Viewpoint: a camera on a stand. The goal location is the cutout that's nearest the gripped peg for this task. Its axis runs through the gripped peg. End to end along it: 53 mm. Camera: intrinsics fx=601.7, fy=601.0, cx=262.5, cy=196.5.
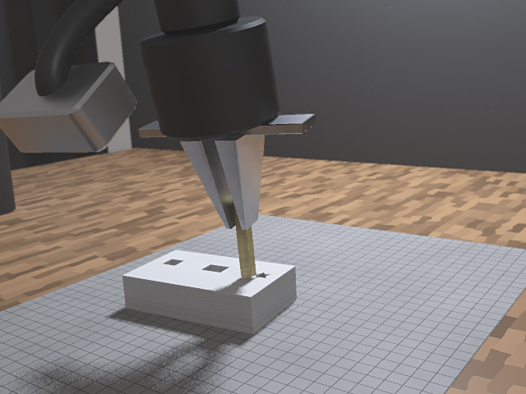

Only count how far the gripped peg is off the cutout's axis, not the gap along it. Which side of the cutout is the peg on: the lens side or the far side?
the lens side
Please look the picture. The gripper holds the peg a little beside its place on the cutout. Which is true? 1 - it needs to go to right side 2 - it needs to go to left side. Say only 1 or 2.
1
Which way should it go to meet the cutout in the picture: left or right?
Right
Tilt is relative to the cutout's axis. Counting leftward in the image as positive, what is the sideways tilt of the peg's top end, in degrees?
2°
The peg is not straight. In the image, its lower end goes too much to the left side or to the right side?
right
